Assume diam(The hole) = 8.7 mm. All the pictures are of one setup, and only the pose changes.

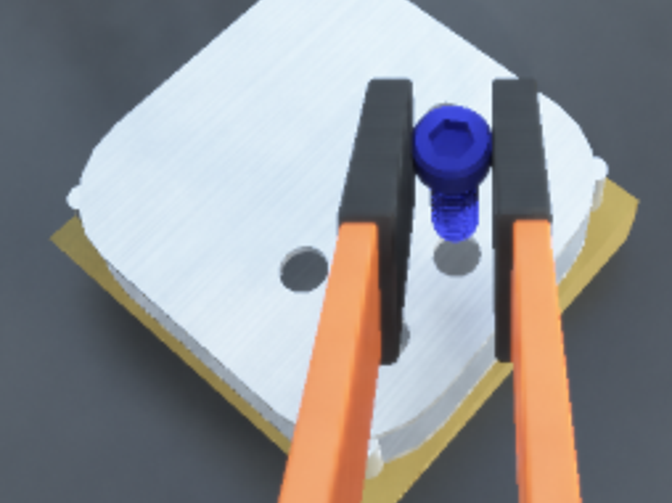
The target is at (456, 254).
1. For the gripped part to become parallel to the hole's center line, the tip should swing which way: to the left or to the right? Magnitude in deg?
0.0°
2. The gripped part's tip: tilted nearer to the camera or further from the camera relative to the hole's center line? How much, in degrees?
0.0°
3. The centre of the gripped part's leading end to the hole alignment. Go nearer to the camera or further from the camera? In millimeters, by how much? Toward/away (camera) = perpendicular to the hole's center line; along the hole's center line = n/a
0.0 mm
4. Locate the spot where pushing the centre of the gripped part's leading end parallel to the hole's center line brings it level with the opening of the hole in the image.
(456, 254)

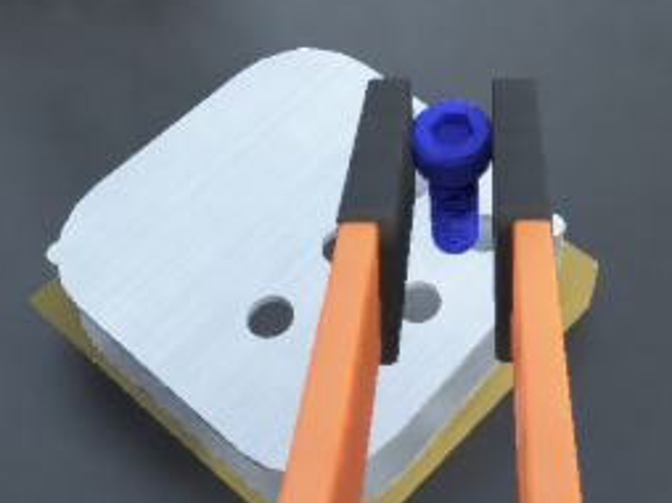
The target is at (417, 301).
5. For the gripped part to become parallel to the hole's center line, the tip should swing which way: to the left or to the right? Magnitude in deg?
0.0°
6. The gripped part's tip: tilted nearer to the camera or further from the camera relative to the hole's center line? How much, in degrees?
0.0°
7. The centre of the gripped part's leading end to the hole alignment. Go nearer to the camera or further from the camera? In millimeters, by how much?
further, 4.1 mm
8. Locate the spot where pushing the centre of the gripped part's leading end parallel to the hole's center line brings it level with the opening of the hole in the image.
(457, 318)

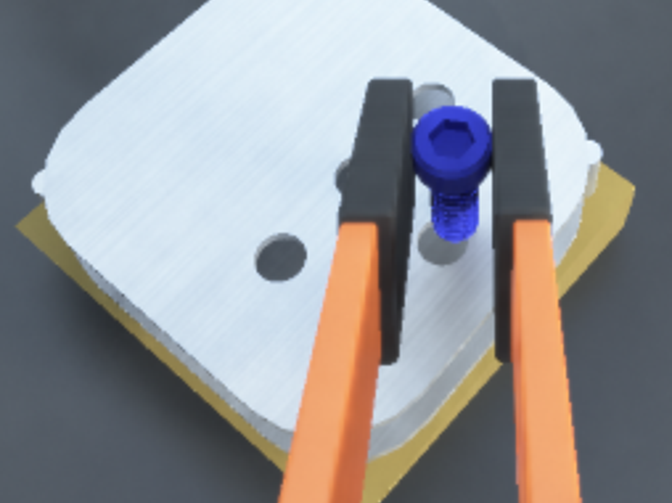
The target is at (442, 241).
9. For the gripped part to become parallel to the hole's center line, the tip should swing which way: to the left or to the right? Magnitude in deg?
right, 0.1°
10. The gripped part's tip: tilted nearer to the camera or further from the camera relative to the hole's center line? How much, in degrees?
0.0°
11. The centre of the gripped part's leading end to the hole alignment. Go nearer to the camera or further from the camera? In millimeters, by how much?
nearer, 2.6 mm
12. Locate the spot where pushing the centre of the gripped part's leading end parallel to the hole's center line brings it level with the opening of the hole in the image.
(455, 225)

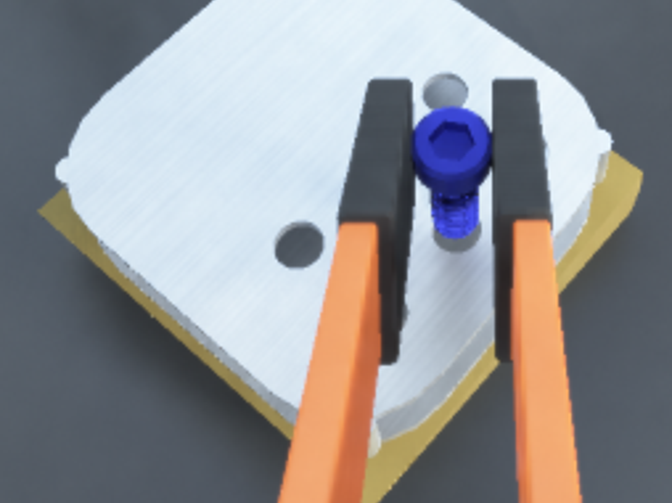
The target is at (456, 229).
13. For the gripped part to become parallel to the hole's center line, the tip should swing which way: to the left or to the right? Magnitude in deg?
0.0°
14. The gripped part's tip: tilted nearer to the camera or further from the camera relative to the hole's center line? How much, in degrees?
0.0°
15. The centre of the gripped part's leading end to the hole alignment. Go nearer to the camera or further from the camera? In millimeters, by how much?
further, 0.1 mm
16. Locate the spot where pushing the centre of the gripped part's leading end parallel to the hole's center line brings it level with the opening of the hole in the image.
(455, 229)

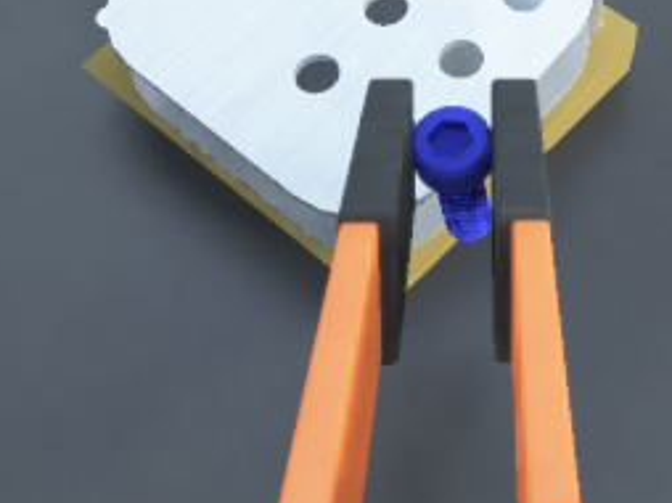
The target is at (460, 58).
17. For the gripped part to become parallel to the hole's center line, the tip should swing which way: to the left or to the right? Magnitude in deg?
left, 2.7°
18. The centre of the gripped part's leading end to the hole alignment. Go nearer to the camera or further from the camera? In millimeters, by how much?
further, 34.6 mm
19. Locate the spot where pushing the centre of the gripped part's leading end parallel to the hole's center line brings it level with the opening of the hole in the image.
(469, 229)

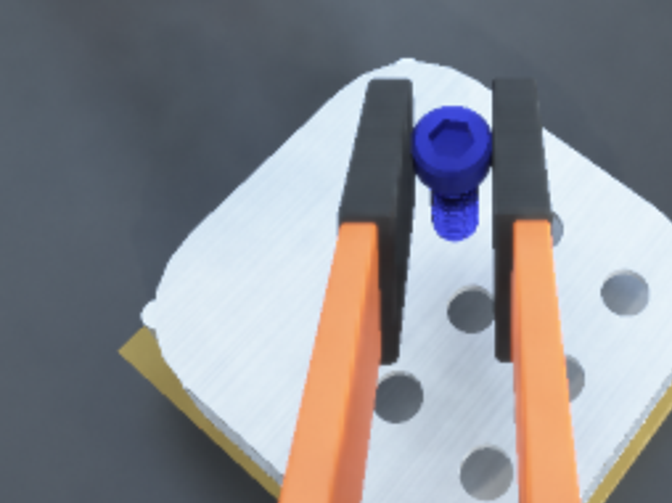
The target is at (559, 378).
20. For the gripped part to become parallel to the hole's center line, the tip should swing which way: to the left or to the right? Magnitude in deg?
0.0°
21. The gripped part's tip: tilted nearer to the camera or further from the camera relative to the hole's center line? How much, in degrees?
0.0°
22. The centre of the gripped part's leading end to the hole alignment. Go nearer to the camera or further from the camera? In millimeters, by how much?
nearer, 21.8 mm
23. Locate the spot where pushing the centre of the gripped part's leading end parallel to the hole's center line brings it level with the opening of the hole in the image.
(456, 251)

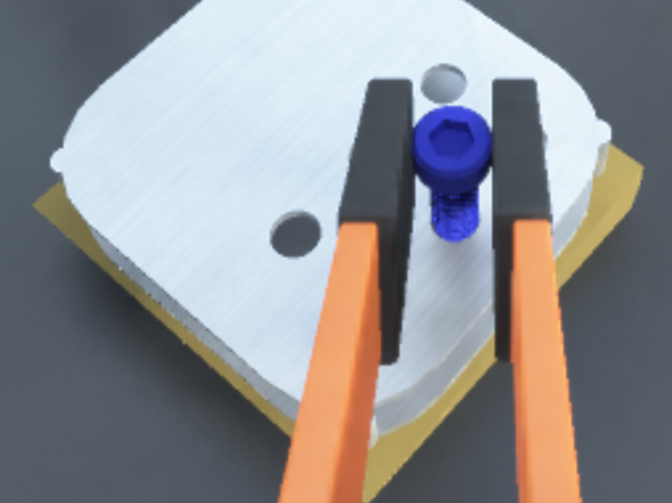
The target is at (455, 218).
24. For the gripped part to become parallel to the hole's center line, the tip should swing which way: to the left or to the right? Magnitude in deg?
0.0°
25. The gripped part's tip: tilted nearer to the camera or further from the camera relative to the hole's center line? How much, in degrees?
0.0°
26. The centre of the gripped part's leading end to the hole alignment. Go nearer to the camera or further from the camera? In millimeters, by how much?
further, 1.5 mm
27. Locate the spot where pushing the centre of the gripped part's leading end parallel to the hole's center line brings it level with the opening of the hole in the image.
(455, 226)

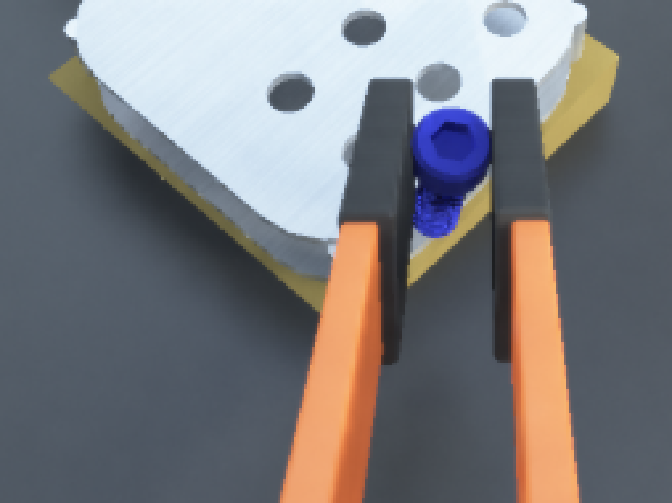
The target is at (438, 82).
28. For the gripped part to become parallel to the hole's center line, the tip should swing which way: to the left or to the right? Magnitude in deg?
right, 7.2°
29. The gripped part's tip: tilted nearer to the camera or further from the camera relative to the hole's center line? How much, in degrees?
further, 4.3°
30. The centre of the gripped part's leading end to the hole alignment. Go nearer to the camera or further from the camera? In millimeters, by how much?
further, 27.9 mm
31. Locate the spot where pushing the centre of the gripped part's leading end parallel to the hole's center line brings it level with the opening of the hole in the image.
(434, 220)
